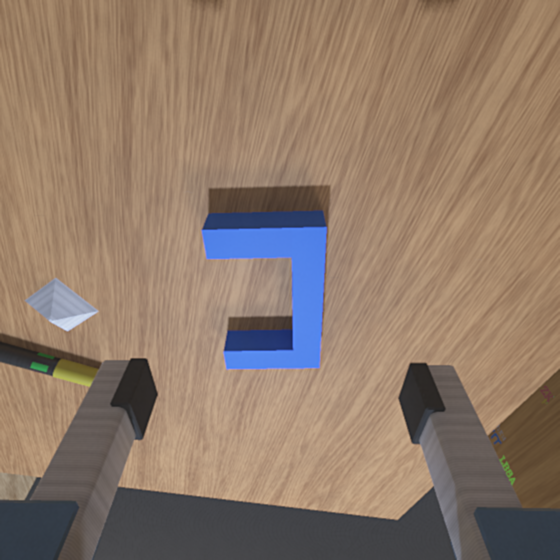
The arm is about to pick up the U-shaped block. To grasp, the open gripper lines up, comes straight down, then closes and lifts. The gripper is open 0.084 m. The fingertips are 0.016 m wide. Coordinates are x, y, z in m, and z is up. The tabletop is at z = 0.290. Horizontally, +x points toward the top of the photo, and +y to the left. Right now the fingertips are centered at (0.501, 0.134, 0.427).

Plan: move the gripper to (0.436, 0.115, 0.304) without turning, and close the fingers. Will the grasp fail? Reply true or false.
false

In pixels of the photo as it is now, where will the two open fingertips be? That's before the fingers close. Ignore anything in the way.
(247, 298) and (364, 300)

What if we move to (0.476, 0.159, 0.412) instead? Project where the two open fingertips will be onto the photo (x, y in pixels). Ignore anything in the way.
(116, 386) and (319, 389)

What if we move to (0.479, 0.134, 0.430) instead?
(163, 423) and (393, 427)

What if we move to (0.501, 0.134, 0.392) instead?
(178, 309) and (380, 312)

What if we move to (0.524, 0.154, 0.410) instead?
(95, 291) and (344, 295)

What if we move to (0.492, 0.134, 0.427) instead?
(158, 393) and (397, 397)

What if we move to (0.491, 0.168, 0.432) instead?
(54, 407) and (300, 411)

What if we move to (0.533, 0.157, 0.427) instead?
(49, 303) and (344, 307)
